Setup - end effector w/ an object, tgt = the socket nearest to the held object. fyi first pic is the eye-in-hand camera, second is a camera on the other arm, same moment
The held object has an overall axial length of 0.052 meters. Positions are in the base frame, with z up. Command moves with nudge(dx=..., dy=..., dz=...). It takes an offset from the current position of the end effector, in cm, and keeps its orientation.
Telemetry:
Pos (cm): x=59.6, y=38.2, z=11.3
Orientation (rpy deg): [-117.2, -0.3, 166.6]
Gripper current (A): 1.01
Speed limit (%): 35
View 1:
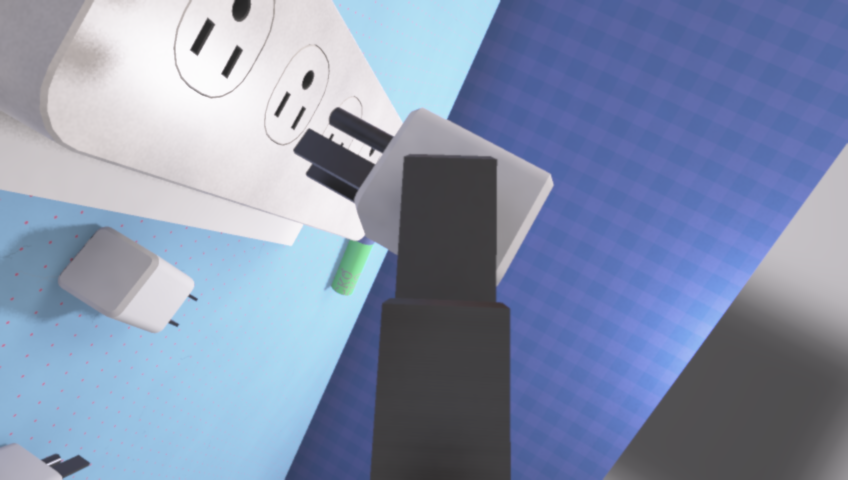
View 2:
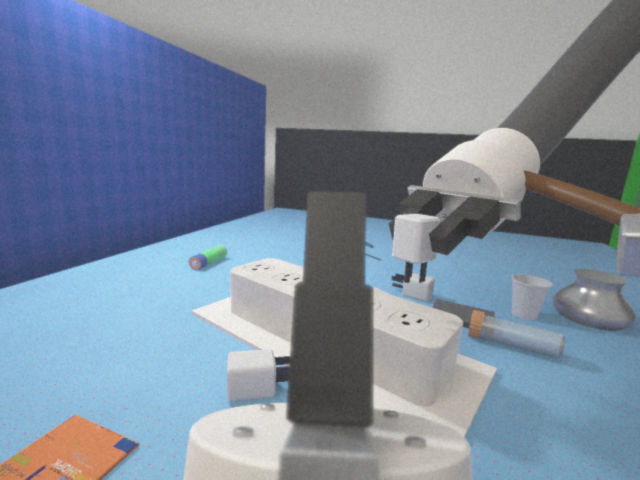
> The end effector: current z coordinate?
11.3
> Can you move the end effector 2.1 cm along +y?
nudge(dx=0.0, dy=2.1, dz=0.0)
